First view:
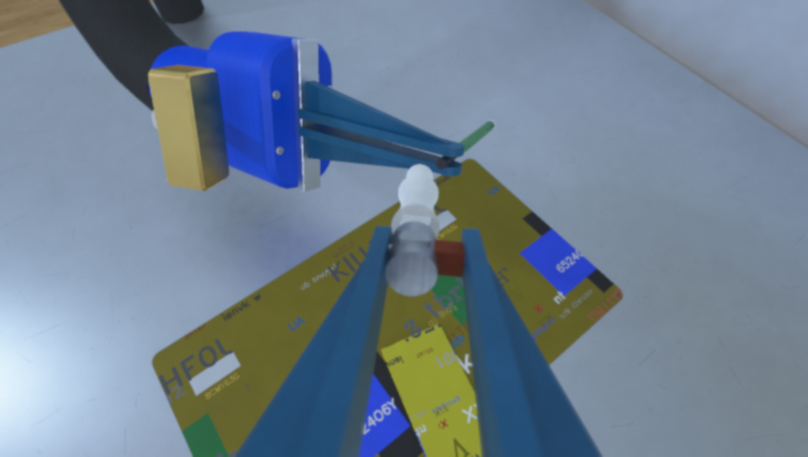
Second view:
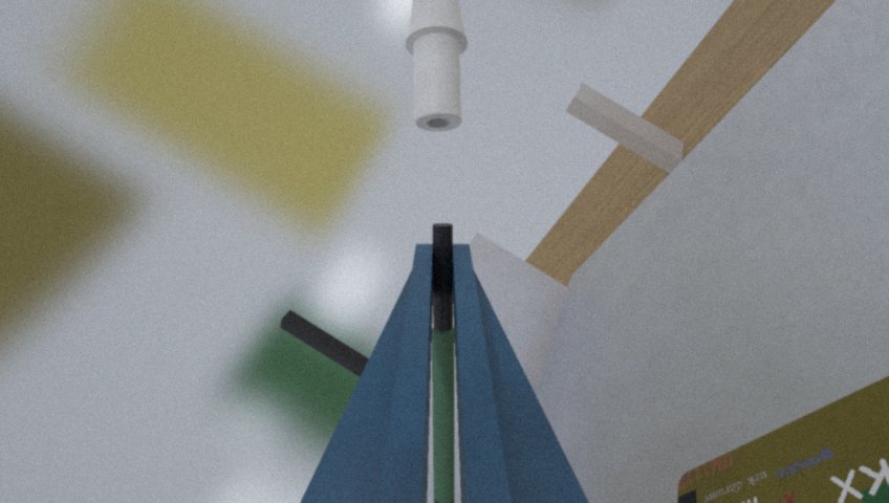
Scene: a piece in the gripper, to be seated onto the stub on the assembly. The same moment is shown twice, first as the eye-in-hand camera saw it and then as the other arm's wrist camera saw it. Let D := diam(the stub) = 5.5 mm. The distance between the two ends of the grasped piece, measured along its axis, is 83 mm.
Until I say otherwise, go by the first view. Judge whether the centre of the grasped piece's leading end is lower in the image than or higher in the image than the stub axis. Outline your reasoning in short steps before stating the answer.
Leading end at (419, 177), stub at (440, 164)
Gap along the axis ≈ 26.2 mm
Pushed straight on, it lands at (439, 162)
Its miss has a component of 1.8 px up in the image
Scale that way ≈ 1.96 px/mm
Offset = 1.8 / 1.96 = 0.9 mm
So: Higher
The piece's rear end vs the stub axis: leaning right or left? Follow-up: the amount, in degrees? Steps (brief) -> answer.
Leading end at (419, 177)
50 mm back along its center line: (415, 223)
If it were straight, that would be at (366, 217)
The difference has a component of 45.9 px right
At about 2.68 px/mm, that's 45.9 / 2.68 = 17.1 mm
Its rear end leans asin(17.1 / 50) = 20° that way, so its leading end points left
So: 20 deg right
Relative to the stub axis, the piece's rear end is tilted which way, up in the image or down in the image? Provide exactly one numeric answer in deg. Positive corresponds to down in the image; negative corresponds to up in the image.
1
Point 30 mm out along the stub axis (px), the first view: (418, 181)
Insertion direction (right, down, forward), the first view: [0.40, -0.38, 0.83]
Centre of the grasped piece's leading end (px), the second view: (438, 123)
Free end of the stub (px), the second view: (442, 224)
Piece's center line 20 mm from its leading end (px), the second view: (436, 49)
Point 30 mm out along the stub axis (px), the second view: (441, 107)
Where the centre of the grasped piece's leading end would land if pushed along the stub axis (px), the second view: (439, 225)
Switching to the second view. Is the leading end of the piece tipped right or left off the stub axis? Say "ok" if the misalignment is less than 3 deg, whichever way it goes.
ok
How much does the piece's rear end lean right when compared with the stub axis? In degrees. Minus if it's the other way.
-1
